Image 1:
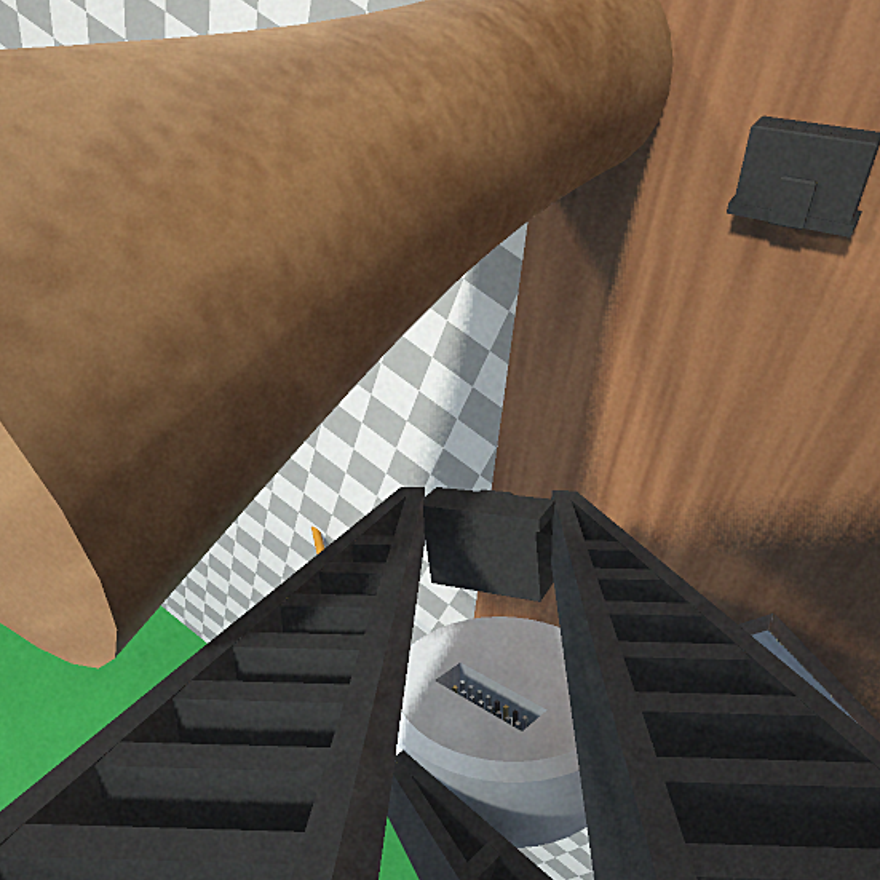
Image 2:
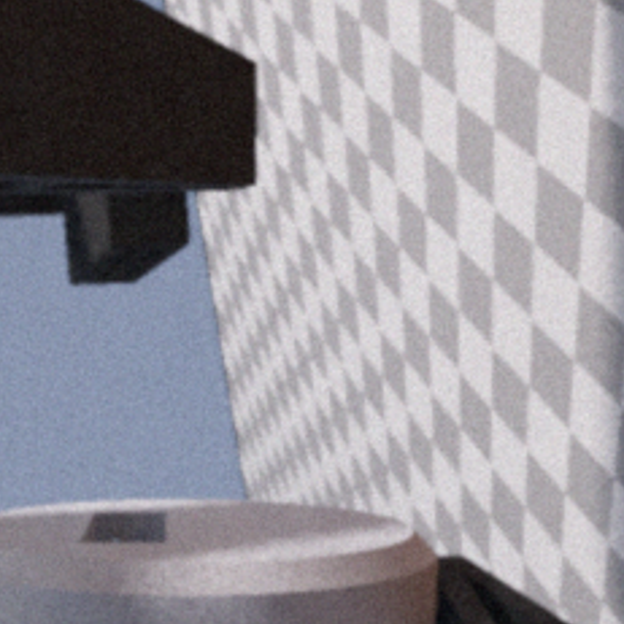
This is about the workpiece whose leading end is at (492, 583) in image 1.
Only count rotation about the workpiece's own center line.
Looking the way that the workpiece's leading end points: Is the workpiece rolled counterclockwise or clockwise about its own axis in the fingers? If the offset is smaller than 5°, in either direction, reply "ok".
clockwise

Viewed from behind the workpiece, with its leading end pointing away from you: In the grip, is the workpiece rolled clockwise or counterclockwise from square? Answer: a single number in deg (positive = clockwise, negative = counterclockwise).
25
